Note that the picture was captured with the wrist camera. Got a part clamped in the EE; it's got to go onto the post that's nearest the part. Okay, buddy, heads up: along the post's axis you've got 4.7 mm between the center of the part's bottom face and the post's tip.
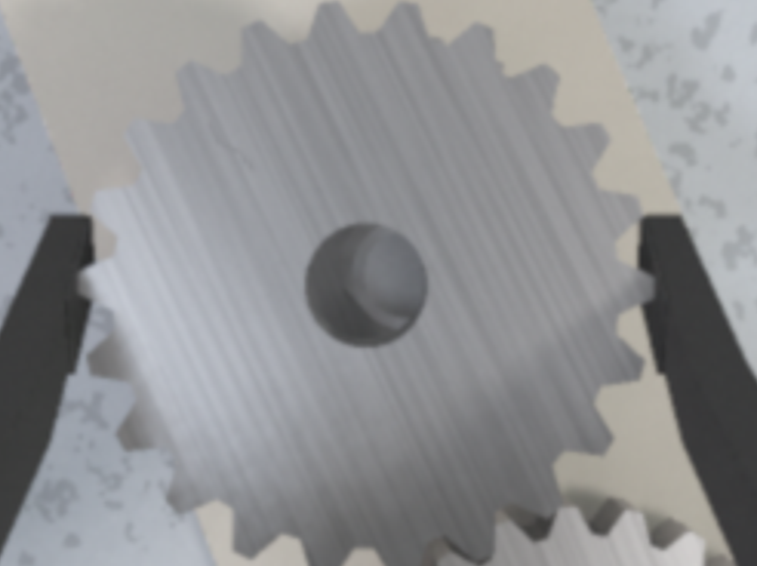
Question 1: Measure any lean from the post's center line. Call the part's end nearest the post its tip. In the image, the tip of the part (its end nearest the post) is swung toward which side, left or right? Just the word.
right
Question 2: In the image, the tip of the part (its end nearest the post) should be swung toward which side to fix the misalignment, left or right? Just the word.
left
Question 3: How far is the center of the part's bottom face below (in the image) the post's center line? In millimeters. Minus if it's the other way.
0.3
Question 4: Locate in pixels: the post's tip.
(407, 274)
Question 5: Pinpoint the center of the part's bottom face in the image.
(366, 279)
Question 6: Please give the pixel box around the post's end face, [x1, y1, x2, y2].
[364, 230, 450, 318]
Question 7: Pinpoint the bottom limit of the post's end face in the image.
(407, 318)
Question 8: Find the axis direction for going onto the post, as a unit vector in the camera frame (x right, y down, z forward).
[-0.06, 0.15, 0.99]
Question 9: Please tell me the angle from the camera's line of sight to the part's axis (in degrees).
3 degrees
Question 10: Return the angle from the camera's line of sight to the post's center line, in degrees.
6 degrees
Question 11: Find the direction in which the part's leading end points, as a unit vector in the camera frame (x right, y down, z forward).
[0.00, 0.14, 0.99]
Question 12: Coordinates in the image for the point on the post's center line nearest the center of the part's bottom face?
(411, 276)
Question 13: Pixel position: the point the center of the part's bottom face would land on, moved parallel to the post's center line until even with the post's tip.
(363, 277)
